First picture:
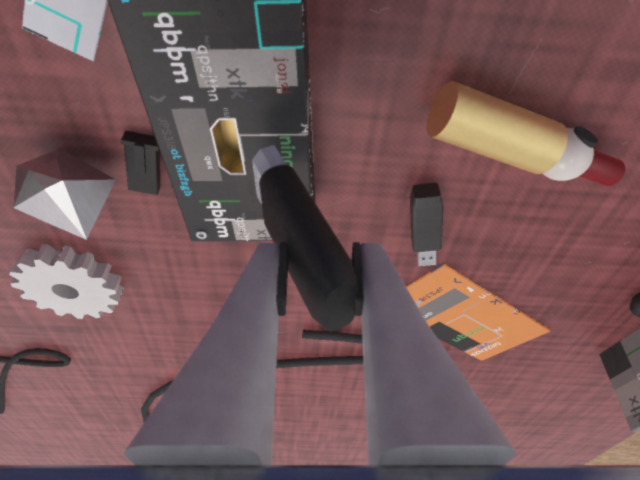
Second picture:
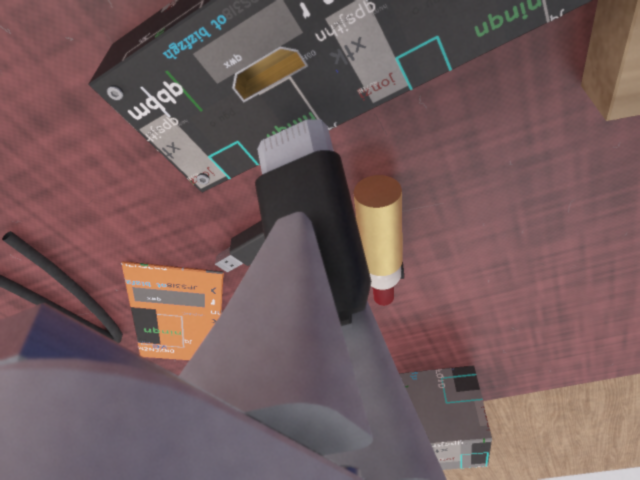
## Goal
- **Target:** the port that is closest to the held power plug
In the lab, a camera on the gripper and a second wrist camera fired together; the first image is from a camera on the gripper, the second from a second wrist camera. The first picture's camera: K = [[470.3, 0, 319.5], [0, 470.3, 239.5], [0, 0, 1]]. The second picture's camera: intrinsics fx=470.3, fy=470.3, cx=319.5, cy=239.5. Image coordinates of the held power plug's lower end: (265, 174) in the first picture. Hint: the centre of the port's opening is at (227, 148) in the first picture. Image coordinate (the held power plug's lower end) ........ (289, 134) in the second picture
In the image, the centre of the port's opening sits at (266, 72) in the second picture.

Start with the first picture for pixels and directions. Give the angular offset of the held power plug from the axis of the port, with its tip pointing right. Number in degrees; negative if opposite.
-24.7

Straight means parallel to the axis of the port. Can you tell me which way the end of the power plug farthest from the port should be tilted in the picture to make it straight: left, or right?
Left
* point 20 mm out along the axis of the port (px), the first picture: (217, 190)
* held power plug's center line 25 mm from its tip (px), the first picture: (297, 230)
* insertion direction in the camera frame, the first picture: [0.02, -0.75, 0.66]
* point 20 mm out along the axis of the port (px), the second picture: (261, 113)
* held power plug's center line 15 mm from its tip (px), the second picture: (299, 182)
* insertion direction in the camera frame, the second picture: [-0.01, -0.75, 0.66]
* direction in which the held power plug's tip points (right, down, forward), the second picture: [-0.20, -0.93, 0.31]
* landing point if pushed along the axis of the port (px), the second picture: (290, 109)
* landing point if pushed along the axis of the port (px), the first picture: (269, 148)
